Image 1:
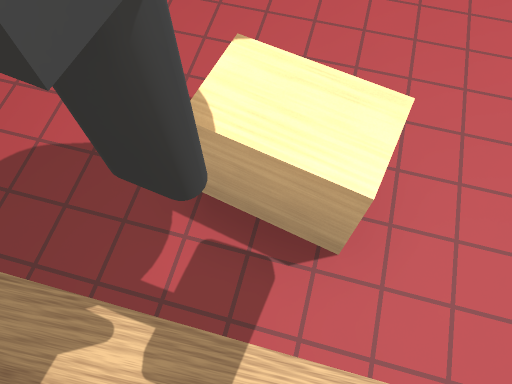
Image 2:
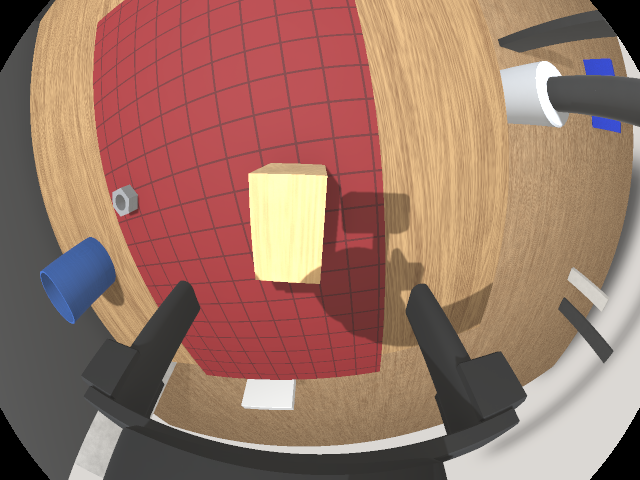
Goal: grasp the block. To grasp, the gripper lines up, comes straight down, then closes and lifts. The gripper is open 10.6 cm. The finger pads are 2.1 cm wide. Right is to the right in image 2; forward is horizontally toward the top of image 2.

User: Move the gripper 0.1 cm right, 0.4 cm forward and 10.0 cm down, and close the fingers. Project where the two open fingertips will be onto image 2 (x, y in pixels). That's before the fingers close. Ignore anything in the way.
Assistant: (249, 221) and (370, 221)

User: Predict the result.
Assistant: It's held firmly, and lifts cleanly.
